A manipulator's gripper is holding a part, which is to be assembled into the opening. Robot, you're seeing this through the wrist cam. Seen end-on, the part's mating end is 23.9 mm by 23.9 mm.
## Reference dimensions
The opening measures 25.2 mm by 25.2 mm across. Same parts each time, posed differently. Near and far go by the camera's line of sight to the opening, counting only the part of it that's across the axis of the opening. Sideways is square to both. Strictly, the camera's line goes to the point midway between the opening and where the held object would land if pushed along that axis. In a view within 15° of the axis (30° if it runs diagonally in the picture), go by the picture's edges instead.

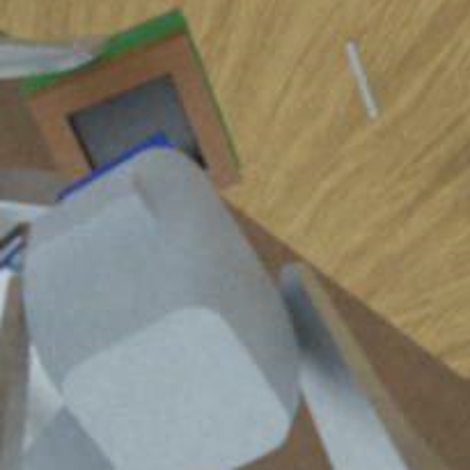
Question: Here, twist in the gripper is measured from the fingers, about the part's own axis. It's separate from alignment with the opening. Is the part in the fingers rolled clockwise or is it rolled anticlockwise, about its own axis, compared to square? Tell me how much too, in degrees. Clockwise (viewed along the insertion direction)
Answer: Anticlockwise, 31°
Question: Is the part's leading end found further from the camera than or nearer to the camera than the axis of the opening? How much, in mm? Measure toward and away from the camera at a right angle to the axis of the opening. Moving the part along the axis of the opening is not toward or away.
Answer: Further, 1.7 mm
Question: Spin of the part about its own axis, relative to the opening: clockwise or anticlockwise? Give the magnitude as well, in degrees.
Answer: Anticlockwise, 9°
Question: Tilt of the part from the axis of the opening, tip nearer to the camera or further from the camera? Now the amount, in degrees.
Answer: Further, 2°
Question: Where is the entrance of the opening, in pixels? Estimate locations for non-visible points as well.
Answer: (137, 142)
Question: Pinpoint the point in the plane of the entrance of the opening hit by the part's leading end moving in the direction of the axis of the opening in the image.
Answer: (130, 151)
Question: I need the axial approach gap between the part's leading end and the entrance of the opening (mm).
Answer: 30.1 mm

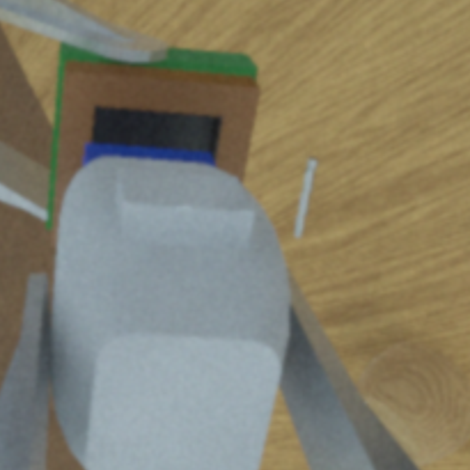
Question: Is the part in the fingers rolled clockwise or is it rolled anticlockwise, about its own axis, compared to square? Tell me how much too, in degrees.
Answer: Clockwise, 7°
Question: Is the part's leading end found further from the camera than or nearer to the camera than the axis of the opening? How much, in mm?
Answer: Further, 2.4 mm
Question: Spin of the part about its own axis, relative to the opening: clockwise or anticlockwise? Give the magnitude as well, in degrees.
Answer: 0°
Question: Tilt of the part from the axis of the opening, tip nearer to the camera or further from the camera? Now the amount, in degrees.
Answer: 0°
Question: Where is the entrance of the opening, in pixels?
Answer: (151, 170)
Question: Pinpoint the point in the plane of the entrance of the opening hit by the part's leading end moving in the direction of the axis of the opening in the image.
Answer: (137, 183)
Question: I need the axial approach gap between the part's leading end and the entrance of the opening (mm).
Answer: 8.7 mm

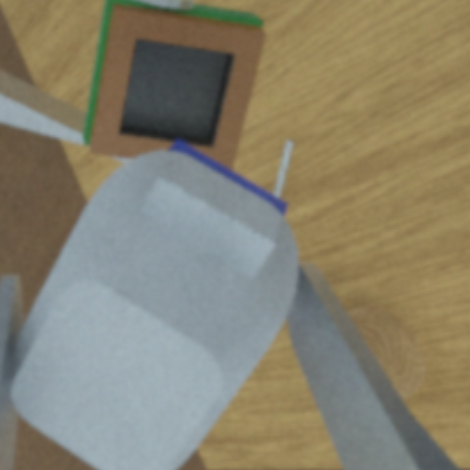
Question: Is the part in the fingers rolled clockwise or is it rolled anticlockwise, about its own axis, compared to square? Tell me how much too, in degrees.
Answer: Clockwise, 29°
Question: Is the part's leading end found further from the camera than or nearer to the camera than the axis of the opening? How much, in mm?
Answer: Further, 8.5 mm
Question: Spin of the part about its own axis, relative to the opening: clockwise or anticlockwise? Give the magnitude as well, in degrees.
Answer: Clockwise, 17°
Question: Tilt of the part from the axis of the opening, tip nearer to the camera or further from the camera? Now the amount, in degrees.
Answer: Further, 12°
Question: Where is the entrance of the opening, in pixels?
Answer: (176, 94)
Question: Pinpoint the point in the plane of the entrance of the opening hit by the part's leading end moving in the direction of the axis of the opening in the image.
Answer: (169, 130)
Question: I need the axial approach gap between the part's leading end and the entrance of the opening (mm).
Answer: 53.9 mm

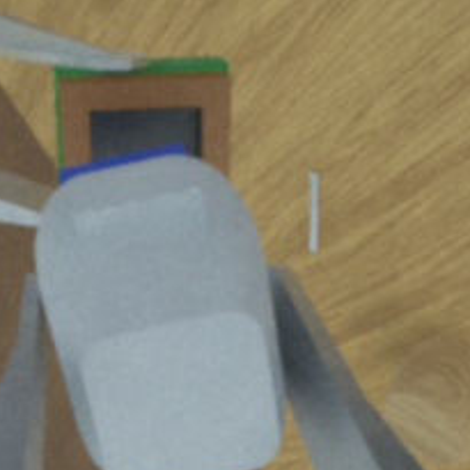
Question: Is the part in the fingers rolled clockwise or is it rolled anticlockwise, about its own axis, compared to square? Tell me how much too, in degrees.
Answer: Anticlockwise, 10°
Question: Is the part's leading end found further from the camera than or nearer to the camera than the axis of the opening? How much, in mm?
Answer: Further, 0.1 mm
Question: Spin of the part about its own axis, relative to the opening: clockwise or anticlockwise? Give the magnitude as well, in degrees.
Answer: Anticlockwise, 10°
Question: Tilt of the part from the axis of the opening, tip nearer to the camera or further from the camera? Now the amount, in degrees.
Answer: Nearer, 4°
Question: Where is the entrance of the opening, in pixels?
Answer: (146, 163)
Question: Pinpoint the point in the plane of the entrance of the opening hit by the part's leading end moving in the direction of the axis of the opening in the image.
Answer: (123, 169)
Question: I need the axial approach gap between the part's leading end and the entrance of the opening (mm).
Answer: 26.7 mm

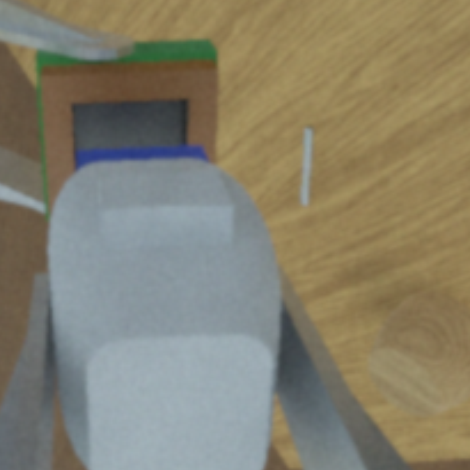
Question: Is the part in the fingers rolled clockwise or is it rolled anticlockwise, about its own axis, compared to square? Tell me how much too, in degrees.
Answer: 0°
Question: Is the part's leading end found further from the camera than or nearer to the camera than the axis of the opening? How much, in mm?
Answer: 0.0 mm
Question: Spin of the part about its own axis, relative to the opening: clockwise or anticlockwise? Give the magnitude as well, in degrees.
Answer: 0°
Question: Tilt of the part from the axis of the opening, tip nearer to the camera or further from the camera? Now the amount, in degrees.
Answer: 0°
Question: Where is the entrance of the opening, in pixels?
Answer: (130, 155)
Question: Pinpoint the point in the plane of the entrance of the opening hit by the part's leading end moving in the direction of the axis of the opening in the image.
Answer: (130, 155)
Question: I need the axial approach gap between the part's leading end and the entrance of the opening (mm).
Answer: 24.2 mm

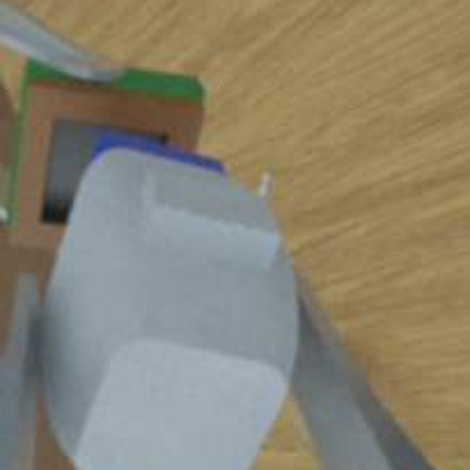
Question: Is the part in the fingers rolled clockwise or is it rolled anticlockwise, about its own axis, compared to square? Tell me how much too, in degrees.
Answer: Clockwise, 18°
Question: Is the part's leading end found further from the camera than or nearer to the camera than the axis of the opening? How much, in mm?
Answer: Nearer, 5.0 mm
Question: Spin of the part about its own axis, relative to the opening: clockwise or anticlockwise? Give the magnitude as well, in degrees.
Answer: Clockwise, 7°
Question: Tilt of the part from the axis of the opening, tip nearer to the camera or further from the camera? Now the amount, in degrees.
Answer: Nearer, 2°
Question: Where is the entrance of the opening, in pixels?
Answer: (103, 179)
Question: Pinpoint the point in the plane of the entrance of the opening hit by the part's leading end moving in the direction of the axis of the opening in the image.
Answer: (133, 154)
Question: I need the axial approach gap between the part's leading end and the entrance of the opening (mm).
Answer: 21.4 mm

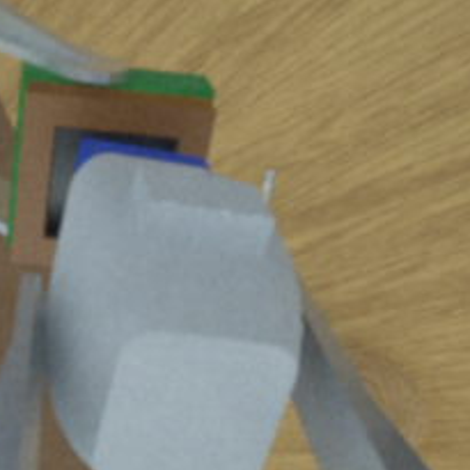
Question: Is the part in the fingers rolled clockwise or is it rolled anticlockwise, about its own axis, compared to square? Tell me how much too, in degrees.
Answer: Clockwise, 14°
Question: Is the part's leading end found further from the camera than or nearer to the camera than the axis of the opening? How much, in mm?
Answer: Nearer, 1.6 mm
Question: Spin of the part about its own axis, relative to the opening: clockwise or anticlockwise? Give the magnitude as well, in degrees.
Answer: Clockwise, 5°
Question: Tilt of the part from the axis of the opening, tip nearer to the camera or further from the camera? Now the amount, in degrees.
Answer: Nearer, 1°
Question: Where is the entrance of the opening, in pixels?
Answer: (109, 189)
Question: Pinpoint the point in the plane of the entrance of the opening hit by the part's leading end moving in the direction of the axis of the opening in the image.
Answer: (124, 179)
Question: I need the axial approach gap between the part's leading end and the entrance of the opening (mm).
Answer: 10.5 mm

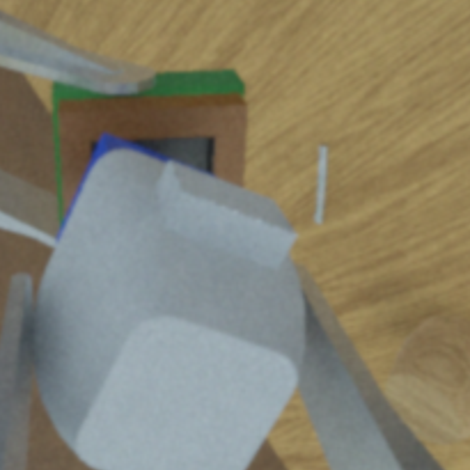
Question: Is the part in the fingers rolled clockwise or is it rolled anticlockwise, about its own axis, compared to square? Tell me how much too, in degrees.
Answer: Clockwise, 25°
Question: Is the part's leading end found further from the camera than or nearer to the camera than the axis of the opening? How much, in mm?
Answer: Nearer, 4.5 mm
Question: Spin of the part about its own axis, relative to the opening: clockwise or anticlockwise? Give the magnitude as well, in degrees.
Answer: Clockwise, 25°
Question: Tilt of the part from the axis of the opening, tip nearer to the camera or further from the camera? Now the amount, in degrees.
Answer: Further, 1°
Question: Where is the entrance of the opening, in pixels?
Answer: (153, 195)
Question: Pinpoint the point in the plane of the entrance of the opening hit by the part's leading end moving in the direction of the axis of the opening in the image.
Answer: (130, 180)
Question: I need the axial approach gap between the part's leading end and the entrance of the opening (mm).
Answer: 12.0 mm
